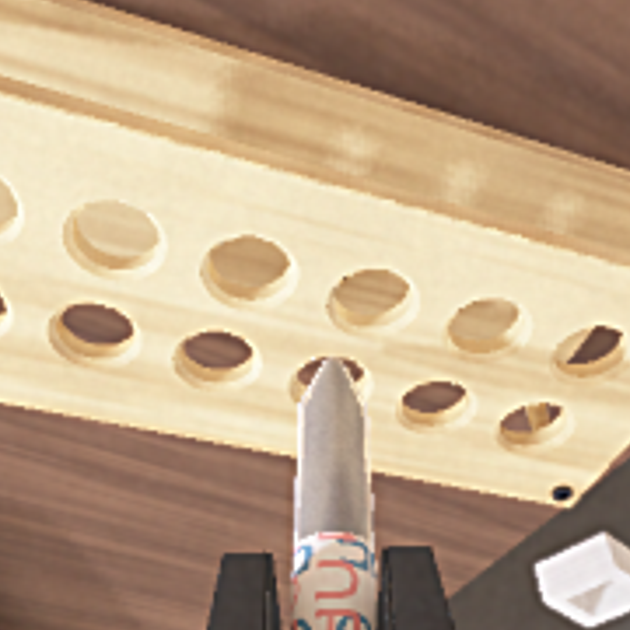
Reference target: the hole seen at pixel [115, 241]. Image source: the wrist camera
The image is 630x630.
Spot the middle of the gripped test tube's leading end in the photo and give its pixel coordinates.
[333, 361]

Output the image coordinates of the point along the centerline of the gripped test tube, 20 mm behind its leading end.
[333, 457]

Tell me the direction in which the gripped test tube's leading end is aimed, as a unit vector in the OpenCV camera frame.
[0.00, -0.70, 0.71]

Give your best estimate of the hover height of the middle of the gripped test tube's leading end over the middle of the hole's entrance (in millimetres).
4.8 mm

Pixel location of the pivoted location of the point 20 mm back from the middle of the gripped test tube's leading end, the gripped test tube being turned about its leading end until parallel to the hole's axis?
[338, 453]

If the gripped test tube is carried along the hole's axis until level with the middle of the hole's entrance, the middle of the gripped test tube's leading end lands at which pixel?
[332, 342]

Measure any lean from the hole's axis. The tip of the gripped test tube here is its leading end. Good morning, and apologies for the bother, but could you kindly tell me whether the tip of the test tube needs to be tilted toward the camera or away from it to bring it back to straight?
Away

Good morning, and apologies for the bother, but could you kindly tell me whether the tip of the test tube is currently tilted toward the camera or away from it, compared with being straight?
Toward

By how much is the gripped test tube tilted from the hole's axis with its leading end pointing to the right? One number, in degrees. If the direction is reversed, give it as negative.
1

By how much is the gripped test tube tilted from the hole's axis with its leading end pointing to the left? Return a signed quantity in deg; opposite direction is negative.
-1

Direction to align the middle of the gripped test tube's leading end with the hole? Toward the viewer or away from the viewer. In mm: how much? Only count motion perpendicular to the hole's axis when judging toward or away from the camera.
Toward, 18.1 mm

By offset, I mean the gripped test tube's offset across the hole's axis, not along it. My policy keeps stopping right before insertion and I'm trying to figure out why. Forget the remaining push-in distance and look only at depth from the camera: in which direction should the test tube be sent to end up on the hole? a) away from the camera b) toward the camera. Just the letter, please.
b
